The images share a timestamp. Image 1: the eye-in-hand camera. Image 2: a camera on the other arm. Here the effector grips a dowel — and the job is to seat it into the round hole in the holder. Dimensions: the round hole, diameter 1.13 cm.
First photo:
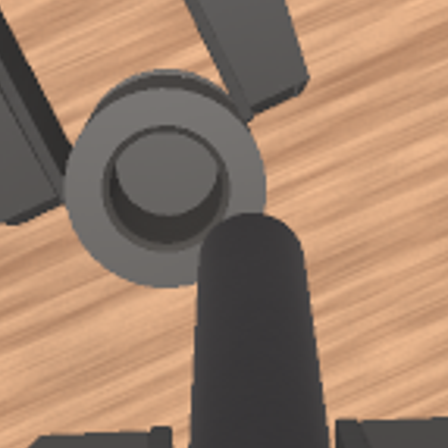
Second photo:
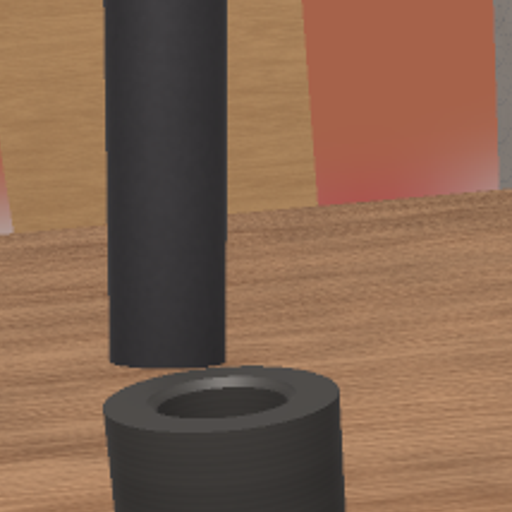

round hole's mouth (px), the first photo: (166, 189)
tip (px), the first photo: (251, 263)
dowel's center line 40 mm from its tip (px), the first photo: (258, 413)
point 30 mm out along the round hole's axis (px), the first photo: (164, 234)
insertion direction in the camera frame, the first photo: [-0.11, -0.17, 0.98]
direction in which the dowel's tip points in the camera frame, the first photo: [-0.07, -0.30, 0.95]
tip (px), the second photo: (168, 361)
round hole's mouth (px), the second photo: (221, 396)
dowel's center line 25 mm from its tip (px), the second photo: (166, 80)
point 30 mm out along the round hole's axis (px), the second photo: (191, 28)
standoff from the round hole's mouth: 1 mm
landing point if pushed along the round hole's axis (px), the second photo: (169, 370)
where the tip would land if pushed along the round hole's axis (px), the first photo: (251, 262)
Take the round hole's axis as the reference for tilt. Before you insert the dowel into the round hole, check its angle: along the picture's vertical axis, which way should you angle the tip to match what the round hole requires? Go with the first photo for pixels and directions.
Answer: Down
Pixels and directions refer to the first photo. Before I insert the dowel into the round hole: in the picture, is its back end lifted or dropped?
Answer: Dropped
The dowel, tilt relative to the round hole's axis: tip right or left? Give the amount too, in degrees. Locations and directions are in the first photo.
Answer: right, 2 deg
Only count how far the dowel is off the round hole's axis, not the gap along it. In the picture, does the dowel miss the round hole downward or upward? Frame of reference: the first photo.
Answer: It misses downward in the picture.
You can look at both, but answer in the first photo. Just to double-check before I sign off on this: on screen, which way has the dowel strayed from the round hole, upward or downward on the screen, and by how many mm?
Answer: Downward, 8 mm
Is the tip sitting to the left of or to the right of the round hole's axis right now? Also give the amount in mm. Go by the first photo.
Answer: right, 8 mm
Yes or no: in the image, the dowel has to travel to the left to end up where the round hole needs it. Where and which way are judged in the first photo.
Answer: Yes
